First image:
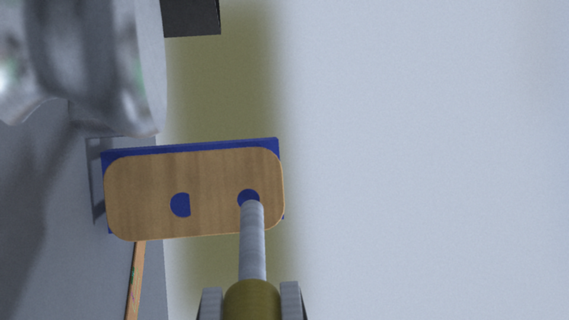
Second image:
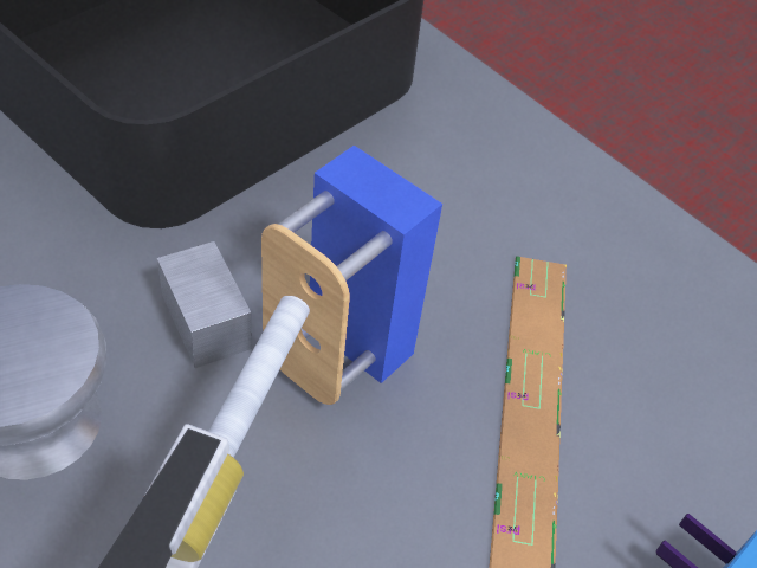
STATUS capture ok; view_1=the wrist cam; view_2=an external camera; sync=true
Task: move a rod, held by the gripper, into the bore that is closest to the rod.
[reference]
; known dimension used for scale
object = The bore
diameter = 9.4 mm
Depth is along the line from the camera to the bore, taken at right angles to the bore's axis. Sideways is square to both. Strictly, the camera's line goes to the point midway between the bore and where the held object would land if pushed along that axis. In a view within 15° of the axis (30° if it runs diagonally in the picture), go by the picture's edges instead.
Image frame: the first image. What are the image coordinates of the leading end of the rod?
(251,209)

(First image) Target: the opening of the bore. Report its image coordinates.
(248,200)

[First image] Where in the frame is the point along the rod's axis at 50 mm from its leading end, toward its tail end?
(252,293)

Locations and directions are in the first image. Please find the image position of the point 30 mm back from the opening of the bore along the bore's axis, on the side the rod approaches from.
(250,214)

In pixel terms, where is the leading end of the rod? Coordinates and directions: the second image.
(295,305)

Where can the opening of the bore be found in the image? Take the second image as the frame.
(311,286)

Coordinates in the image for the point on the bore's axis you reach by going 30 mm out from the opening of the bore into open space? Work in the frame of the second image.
(237,344)

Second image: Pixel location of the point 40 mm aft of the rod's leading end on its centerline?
(235,417)

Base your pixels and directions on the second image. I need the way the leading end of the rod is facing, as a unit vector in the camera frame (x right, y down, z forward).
[0.35, -0.73, 0.59]

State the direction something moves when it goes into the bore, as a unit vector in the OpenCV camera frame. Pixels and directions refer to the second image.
[0.66, -0.54, 0.53]

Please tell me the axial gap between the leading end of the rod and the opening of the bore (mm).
9.2 mm

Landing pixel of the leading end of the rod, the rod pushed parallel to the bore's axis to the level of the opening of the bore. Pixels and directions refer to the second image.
(316,288)

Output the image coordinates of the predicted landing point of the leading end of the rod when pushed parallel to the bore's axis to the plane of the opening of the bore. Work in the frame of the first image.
(251,205)

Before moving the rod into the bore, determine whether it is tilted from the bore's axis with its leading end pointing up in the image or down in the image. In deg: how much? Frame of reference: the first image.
up, 21°

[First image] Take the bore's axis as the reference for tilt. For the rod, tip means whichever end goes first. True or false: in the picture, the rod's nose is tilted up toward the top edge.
True

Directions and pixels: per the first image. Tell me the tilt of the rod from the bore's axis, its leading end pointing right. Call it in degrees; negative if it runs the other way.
1

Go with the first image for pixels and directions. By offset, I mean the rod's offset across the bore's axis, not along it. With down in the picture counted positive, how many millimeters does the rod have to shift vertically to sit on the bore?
-2.3 mm

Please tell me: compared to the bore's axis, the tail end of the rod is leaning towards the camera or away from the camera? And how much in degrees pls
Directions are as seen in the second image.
towards, 8°
